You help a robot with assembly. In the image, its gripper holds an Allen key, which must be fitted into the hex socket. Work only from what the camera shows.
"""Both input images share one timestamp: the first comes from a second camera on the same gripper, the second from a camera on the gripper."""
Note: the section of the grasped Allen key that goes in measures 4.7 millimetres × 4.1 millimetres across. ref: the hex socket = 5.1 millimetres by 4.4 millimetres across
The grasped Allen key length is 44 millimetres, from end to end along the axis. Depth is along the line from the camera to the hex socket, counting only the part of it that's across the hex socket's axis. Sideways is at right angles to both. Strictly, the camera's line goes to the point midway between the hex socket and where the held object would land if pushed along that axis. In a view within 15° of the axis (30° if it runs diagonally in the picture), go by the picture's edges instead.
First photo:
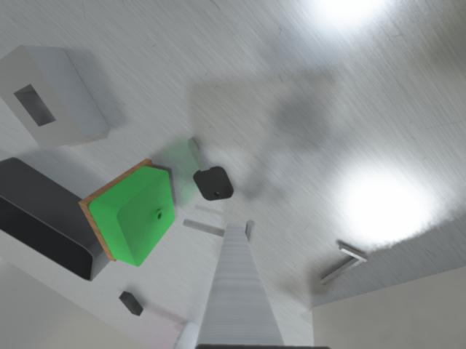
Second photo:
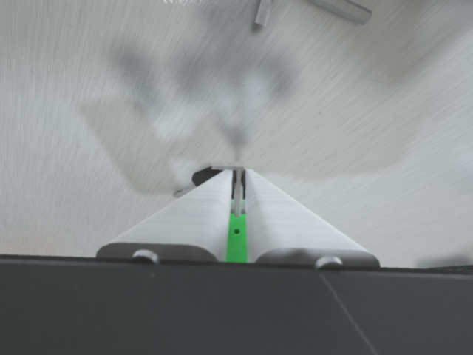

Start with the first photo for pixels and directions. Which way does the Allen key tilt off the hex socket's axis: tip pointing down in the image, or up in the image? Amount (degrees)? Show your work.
Tip at (184, 221)
30 mm back along its center line: (228, 234)
If it were straight, that would be at (228, 234)
The difference has a component of 0.0 px up in the image
At about 1.71 px/mm, that's 0.0 / 1.71 = 0.0 mm
Its back end leans asin(0.0 / 30) = 0° that way
Answer: 0°
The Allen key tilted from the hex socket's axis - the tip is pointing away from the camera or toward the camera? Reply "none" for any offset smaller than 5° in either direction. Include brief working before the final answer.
If it were straight, the Allen key would be seen about 68° from end-on
It's seen about 68° from end-on
Its back end leans 68 - 68 = 0°
Answer: none
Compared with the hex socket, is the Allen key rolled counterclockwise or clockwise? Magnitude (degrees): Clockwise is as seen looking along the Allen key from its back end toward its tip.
Hard to tell from this view: somewhere between 20° clockwise and 19° counterclockwise. I'd look again from closer, or from another side.
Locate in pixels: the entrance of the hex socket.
(159, 215)
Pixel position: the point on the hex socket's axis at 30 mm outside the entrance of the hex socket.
(201, 227)
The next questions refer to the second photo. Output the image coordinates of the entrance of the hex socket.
(236, 231)
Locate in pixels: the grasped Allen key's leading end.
(237, 215)
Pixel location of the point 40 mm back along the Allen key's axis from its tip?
(239, 169)
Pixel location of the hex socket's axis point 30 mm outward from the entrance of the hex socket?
(237, 204)
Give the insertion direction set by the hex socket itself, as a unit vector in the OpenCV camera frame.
[-0.02, 0.76, 0.64]
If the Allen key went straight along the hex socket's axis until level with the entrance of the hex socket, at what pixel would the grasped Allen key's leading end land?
(236, 230)
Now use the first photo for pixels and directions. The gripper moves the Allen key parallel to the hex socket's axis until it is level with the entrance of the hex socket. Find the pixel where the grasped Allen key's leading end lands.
(160, 214)
